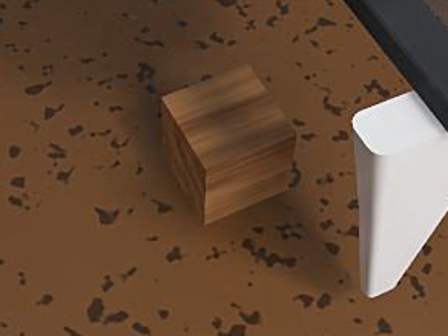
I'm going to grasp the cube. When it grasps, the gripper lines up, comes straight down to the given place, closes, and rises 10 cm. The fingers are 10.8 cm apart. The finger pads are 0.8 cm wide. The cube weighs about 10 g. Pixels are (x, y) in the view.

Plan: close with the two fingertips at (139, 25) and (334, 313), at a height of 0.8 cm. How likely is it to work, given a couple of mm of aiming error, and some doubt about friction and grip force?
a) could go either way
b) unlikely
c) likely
c
